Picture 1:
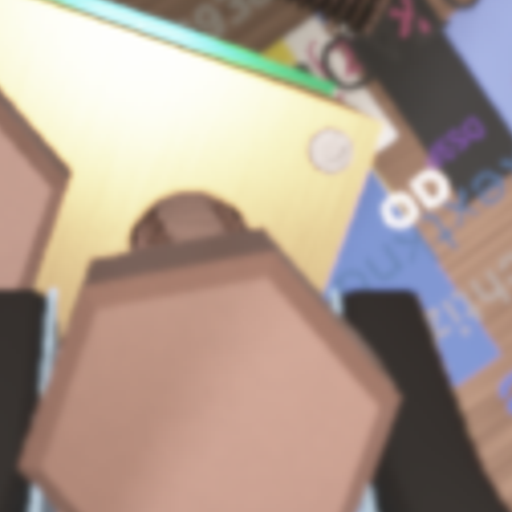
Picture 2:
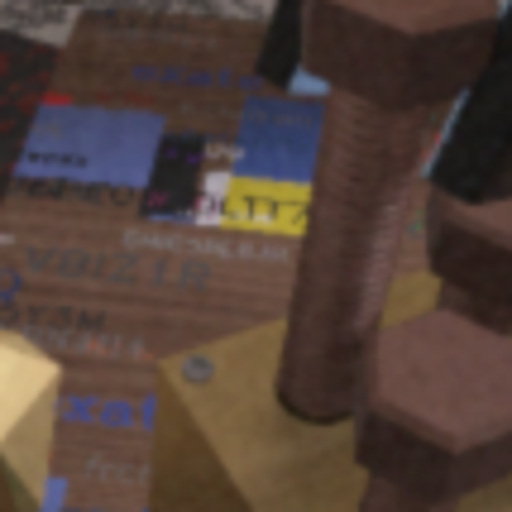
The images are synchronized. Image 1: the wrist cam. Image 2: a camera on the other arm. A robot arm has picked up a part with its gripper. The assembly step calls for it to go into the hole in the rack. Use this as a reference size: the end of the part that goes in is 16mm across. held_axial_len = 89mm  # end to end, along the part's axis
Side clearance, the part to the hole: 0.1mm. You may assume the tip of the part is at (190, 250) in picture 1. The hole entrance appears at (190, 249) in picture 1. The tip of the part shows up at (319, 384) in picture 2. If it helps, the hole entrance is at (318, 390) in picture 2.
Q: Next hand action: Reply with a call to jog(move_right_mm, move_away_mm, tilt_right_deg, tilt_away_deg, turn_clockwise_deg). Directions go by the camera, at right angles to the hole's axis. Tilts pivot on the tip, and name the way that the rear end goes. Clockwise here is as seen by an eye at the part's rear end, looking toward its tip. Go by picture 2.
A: jog(0.0, 0.0, -1, 0, 0)
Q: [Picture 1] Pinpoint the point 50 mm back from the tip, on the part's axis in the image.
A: (198, 331)
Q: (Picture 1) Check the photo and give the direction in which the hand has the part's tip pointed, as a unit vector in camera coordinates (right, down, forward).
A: [0.01, -0.08, 1.00]
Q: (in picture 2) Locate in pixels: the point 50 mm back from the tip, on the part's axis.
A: (364, 175)
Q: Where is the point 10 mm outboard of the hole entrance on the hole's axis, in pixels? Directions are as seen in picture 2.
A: (326, 353)
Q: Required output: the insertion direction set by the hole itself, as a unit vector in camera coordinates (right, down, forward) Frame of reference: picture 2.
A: [-0.05, 0.63, 0.78]
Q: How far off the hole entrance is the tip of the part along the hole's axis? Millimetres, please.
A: 2 mm
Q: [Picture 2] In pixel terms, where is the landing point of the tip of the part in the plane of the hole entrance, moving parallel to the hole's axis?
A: (318, 390)
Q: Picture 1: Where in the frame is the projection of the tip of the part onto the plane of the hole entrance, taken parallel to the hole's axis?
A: (190, 249)
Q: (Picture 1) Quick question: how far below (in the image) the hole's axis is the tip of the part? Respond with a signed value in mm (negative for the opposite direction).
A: 0
